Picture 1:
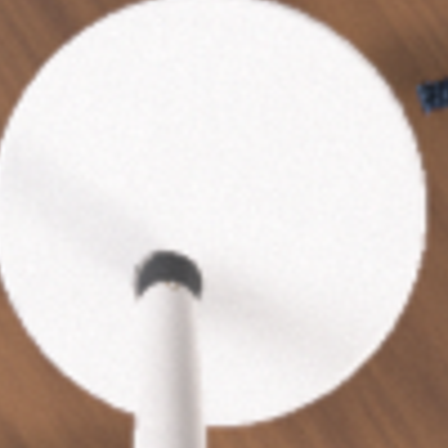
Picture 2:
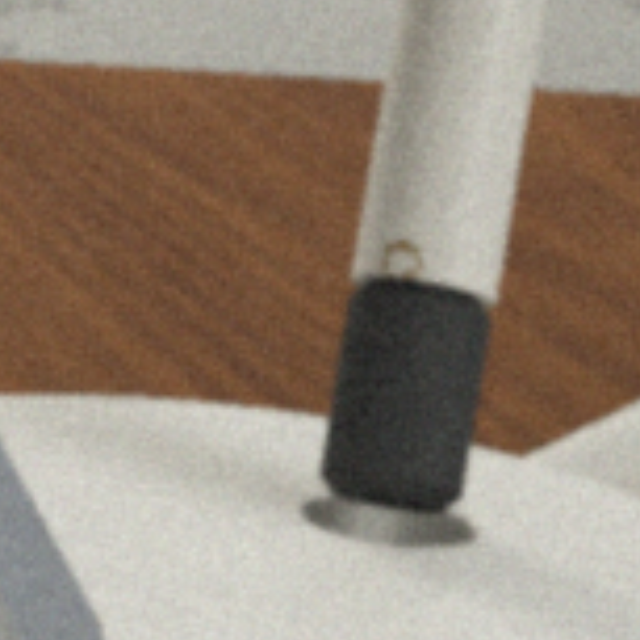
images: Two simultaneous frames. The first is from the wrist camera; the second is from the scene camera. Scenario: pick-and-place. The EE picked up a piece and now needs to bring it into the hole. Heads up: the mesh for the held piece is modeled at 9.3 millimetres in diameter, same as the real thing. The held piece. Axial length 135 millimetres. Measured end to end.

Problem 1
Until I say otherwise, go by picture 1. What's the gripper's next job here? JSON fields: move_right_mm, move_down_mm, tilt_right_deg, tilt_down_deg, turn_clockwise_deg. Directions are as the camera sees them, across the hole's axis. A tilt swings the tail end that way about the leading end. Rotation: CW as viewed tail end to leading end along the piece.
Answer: {"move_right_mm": 0.0, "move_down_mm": 1.4, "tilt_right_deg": -3, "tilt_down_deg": -23, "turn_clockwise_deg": 0}

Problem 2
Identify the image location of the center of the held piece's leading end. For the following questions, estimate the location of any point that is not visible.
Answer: (166, 276)

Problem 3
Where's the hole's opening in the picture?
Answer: (167, 284)

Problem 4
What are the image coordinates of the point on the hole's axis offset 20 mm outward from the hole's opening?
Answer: (162, 285)

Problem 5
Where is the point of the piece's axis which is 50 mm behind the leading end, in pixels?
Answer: (170, 419)

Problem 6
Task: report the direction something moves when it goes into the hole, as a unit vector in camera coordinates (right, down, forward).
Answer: [0.08, -0.01, 1.00]

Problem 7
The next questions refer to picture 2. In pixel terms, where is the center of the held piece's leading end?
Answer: (388, 501)

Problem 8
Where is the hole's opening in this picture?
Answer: (390, 520)

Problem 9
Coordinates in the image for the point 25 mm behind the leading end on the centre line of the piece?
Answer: (452, 117)

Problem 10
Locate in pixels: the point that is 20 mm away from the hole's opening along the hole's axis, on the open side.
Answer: (427, 213)

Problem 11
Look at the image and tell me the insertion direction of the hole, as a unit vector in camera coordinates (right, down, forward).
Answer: [-0.12, 0.98, 0.17]

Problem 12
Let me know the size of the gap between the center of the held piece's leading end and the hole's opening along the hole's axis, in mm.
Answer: 1.6 mm

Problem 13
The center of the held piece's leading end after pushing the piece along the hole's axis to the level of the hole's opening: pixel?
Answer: (385, 525)

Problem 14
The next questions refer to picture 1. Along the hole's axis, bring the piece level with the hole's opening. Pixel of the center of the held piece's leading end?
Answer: (167, 276)

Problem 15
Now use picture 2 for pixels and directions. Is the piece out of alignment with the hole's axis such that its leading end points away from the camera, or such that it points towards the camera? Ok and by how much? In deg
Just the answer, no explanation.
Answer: Towards, 23°

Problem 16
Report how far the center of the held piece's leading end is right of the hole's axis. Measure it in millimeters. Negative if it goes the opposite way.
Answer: -0.3

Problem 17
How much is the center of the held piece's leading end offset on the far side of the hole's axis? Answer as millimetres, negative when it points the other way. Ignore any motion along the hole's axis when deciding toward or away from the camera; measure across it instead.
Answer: -1.3

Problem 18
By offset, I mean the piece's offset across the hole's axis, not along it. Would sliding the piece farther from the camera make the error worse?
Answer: No
